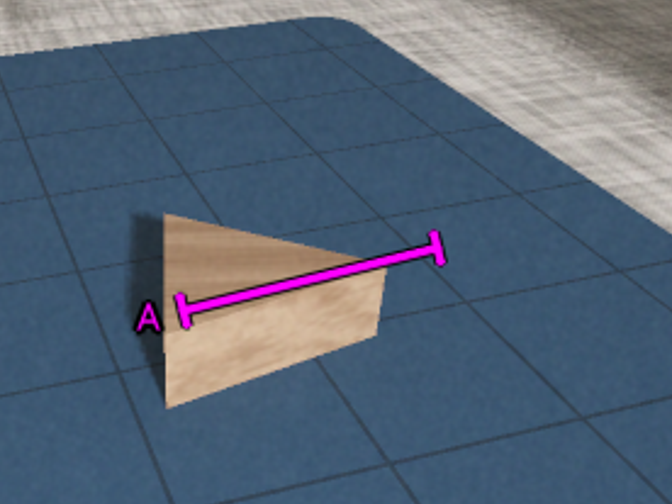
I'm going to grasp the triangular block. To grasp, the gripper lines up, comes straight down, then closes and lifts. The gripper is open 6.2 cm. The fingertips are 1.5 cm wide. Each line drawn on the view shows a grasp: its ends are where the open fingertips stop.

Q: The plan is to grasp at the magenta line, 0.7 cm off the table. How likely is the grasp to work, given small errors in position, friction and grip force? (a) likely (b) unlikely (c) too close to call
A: b
